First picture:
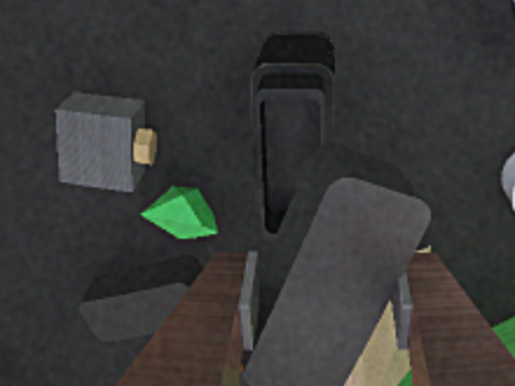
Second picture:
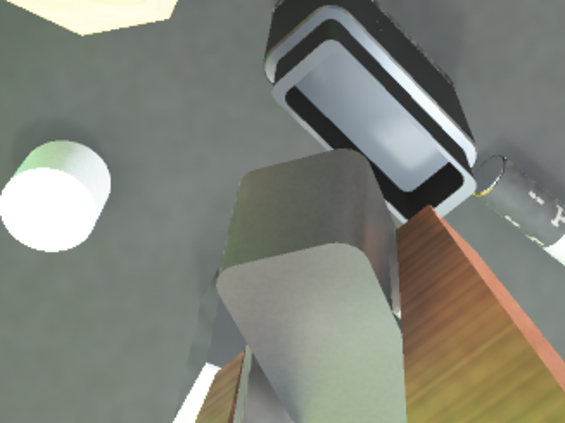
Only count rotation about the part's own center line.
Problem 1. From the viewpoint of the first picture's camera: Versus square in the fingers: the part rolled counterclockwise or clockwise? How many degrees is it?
23° clockwise

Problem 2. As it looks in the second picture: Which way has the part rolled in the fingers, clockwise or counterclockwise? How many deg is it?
23° clockwise
